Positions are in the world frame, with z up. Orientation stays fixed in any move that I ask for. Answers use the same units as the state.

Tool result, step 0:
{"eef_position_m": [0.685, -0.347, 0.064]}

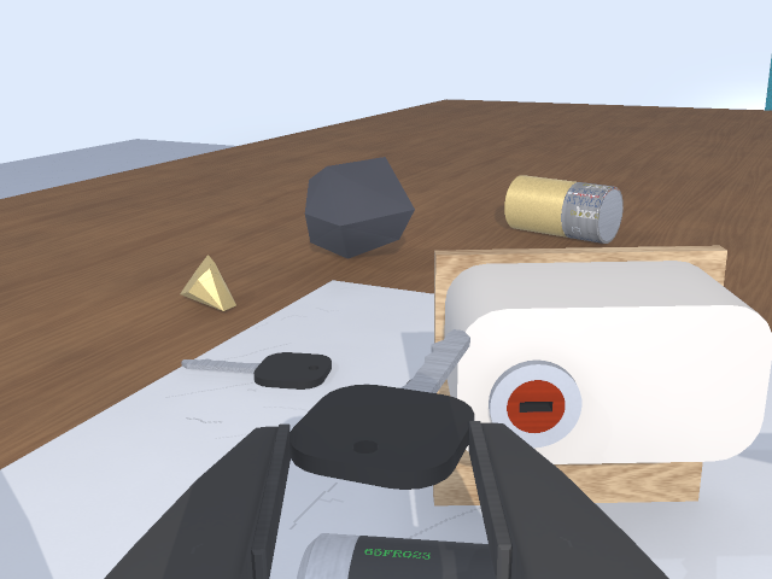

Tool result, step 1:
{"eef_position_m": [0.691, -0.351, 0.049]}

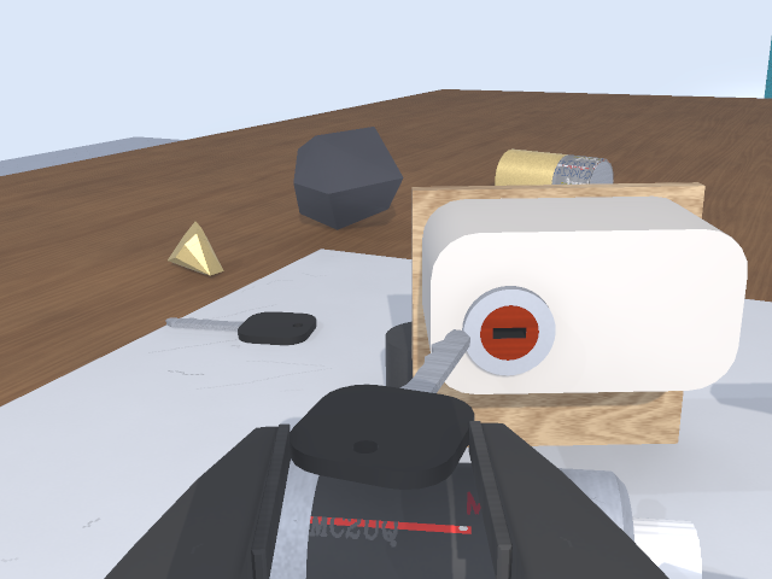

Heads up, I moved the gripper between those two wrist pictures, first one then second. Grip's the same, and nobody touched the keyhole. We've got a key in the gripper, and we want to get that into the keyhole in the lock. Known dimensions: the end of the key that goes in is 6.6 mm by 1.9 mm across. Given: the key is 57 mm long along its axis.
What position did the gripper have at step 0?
[0.685, -0.347, 0.064]
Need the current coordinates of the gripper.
[0.691, -0.351, 0.049]
